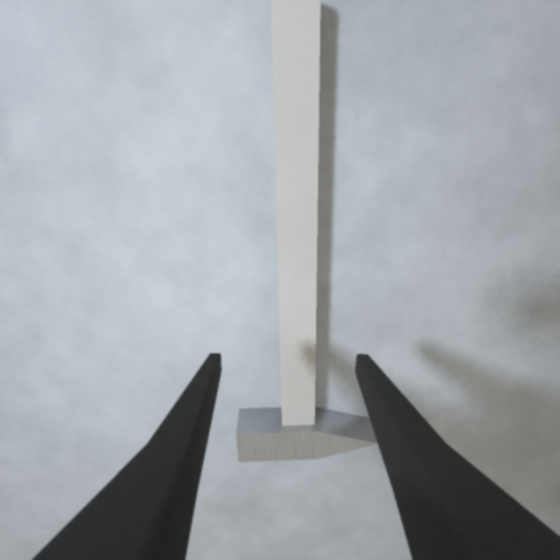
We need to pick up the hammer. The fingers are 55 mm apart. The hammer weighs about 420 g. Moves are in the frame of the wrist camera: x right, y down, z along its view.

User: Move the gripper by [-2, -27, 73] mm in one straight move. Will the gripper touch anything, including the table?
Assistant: No.

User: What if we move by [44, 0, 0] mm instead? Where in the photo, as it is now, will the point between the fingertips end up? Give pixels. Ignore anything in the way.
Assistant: [396, 362]

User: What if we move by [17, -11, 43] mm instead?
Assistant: [318, 323]

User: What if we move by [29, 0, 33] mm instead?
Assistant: [344, 347]

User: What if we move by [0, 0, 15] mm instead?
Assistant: [288, 354]

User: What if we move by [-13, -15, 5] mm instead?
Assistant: [258, 323]

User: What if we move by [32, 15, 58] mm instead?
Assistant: [342, 365]

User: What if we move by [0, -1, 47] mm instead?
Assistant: [286, 339]

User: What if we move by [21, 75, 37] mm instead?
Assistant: [328, 491]
